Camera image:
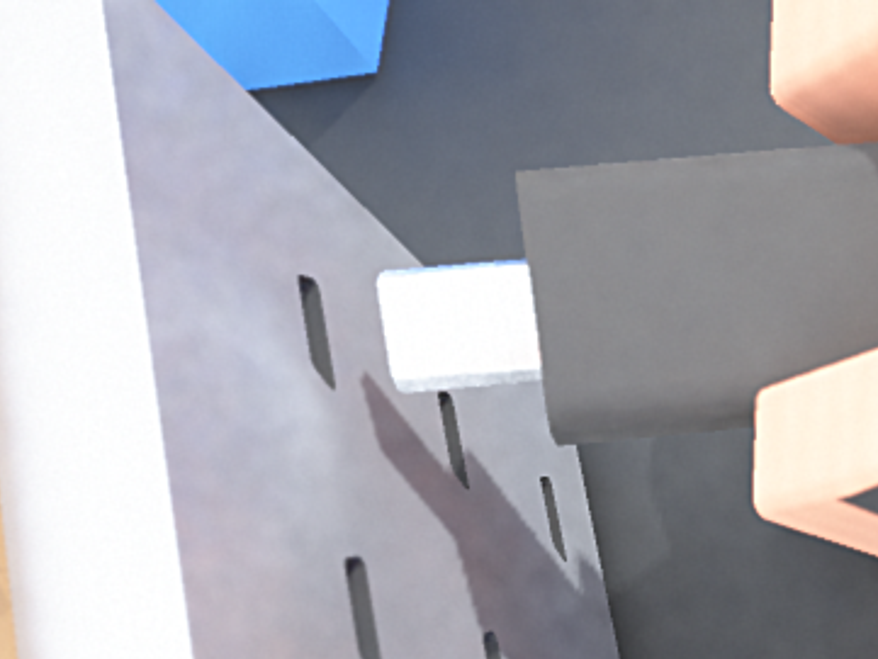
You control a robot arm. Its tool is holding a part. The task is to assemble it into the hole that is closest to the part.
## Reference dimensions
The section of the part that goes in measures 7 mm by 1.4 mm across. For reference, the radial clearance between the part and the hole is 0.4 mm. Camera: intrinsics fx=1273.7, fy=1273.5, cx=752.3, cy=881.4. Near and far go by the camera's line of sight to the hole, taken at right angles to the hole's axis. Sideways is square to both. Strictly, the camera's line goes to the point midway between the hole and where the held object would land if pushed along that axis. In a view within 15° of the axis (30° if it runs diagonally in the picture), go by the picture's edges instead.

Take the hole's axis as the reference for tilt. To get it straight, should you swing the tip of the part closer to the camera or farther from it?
farther
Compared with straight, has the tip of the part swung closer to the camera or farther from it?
closer
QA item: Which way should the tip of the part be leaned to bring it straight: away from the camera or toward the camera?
The tip should be leaned 14° away from the camera.
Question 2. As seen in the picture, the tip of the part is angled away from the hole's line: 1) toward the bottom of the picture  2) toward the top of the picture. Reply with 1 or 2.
2
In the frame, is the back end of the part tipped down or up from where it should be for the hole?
down
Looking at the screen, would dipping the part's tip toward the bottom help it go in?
Yes
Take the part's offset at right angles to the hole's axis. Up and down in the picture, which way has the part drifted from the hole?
Down
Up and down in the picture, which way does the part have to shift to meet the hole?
Up
